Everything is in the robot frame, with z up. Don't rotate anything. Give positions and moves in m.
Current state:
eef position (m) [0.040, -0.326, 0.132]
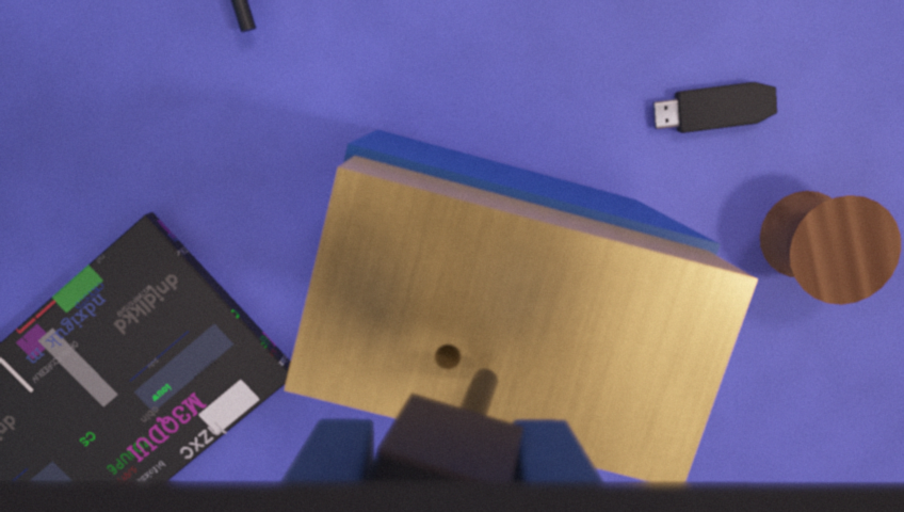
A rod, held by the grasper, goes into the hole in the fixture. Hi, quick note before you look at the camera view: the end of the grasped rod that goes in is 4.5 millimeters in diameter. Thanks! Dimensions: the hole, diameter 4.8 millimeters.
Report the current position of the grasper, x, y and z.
[0.040, -0.326, 0.132]
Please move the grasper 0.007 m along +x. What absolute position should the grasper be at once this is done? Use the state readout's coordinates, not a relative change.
[0.047, -0.326, 0.132]
